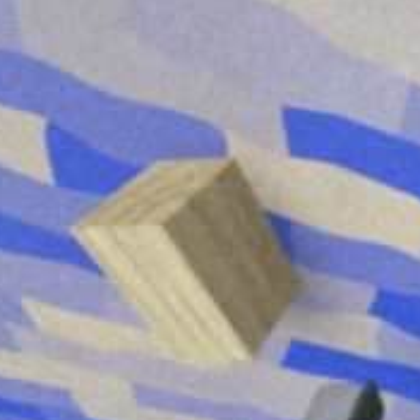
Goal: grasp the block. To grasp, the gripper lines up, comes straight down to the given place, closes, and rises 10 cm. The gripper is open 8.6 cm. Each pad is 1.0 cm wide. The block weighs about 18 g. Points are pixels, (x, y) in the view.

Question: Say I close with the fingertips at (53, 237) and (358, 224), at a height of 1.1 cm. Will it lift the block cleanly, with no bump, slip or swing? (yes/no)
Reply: yes
